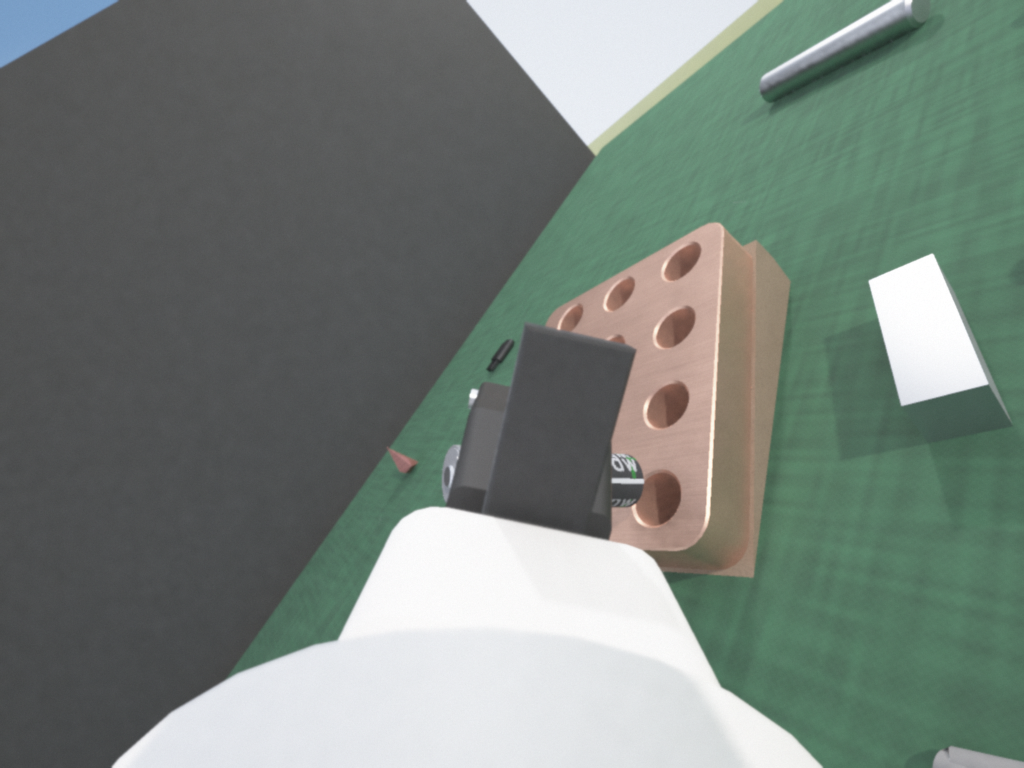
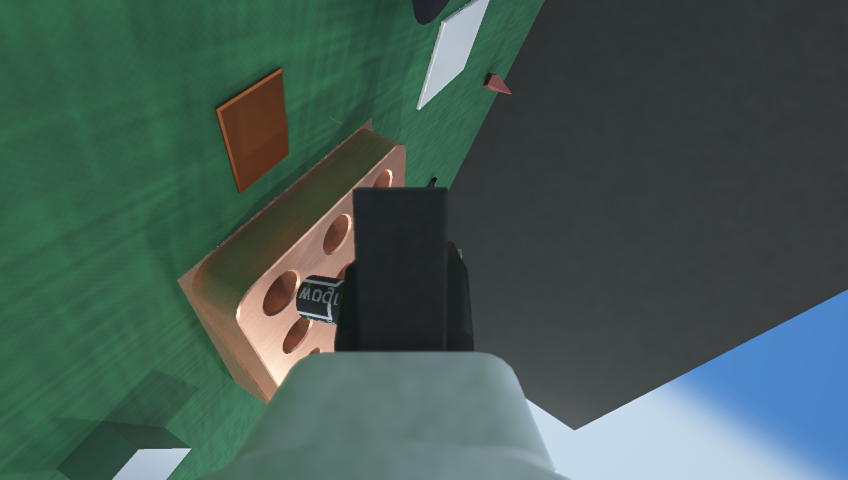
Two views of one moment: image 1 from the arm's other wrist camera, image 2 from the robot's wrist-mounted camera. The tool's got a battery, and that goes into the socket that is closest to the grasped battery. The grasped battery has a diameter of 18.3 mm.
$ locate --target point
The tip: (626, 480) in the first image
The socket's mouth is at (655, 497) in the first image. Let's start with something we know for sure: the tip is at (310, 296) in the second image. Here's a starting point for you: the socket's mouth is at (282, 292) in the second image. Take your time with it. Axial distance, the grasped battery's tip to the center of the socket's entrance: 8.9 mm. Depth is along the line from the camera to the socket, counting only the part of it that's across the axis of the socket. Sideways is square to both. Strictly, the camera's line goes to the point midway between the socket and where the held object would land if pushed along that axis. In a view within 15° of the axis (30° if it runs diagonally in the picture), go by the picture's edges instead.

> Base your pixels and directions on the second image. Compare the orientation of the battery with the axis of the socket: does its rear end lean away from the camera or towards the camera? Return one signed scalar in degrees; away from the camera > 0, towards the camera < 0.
-14.8
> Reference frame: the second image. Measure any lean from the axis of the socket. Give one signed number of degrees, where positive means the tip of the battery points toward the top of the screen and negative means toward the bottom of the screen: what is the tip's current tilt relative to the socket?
-14.6
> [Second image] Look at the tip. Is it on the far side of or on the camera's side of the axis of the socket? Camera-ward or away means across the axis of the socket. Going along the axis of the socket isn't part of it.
Far side
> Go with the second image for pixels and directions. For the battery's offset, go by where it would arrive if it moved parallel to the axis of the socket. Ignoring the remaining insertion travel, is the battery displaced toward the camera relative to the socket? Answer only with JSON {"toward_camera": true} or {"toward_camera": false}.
{"toward_camera": false}
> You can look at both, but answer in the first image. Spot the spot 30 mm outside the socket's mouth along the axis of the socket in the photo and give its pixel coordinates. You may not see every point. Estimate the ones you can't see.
(595, 465)
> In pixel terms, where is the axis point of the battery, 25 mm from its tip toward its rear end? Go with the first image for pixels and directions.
(566, 479)
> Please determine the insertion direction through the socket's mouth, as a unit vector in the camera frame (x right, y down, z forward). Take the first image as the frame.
[0.77, 0.45, 0.45]
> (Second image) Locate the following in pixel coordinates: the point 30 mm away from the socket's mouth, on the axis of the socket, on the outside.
(342, 327)
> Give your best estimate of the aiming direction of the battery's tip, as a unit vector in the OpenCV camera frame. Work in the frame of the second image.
[-0.91, -0.09, 0.41]
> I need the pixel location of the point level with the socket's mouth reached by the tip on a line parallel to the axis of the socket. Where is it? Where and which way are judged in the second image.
(293, 287)
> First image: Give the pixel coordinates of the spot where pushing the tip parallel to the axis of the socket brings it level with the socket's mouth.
(643, 489)
